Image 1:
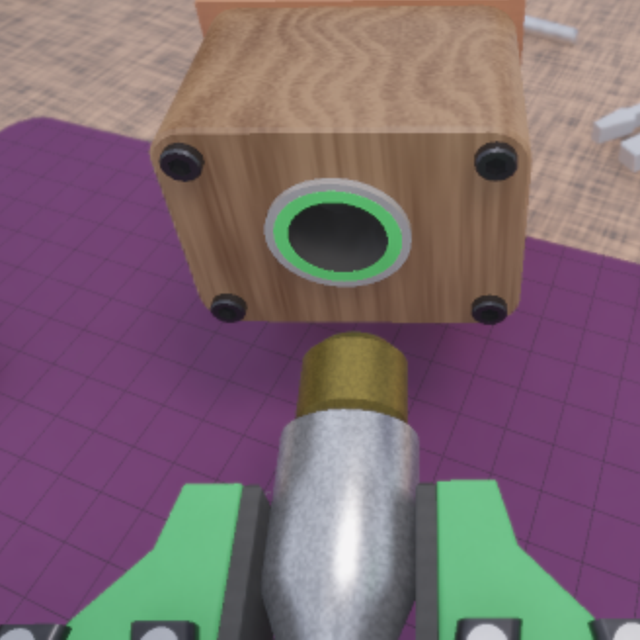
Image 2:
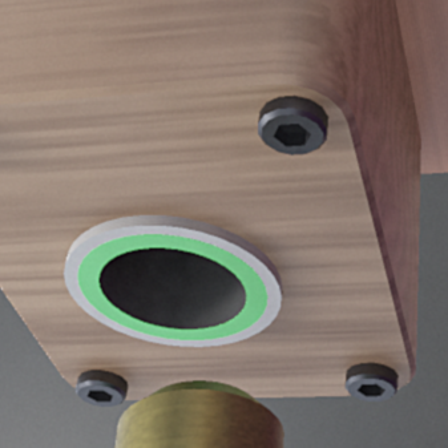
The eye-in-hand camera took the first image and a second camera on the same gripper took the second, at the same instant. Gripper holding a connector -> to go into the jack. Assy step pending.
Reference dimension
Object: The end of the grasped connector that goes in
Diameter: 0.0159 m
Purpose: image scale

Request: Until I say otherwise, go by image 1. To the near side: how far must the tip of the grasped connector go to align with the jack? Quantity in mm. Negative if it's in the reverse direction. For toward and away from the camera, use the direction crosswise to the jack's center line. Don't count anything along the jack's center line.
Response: 6.2
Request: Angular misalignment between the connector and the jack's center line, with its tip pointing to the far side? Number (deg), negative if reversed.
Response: -5
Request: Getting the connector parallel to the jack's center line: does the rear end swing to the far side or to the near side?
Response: Near side
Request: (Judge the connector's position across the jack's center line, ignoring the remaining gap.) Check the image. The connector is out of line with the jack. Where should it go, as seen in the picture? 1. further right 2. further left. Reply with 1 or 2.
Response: 2
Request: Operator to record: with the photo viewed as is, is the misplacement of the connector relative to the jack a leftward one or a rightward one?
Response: Rightward
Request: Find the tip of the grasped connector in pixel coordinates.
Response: (356, 351)
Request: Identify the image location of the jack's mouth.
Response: (338, 238)
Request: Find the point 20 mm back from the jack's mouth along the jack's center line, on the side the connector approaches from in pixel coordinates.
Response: (321, 340)
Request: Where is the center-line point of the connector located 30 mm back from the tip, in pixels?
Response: (341, 568)
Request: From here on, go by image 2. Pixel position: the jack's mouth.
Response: (172, 290)
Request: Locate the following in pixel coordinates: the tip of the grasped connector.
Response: (203, 410)
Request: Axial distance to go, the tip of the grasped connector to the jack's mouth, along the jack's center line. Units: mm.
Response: 16.8 mm
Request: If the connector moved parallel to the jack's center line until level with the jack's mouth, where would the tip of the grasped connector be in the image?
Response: (225, 266)
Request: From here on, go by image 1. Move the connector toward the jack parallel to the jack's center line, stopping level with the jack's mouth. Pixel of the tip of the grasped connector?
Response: (366, 267)
